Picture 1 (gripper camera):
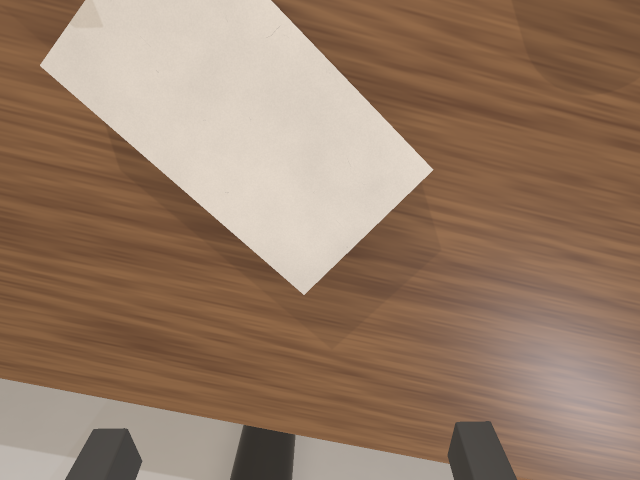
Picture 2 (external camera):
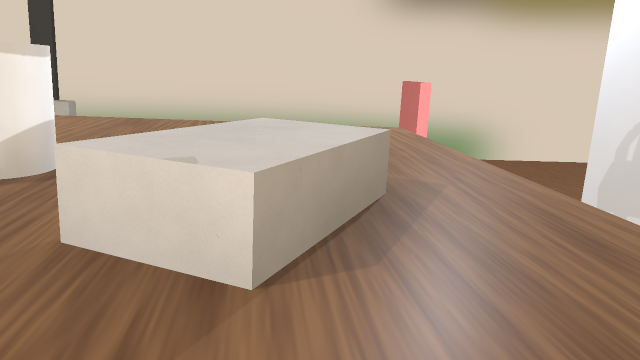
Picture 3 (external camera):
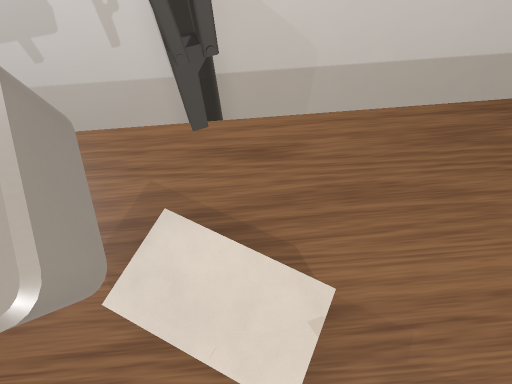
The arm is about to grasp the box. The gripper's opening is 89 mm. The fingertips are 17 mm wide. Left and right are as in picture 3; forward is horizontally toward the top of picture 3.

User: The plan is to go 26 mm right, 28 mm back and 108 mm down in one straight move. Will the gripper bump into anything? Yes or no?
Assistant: Yes
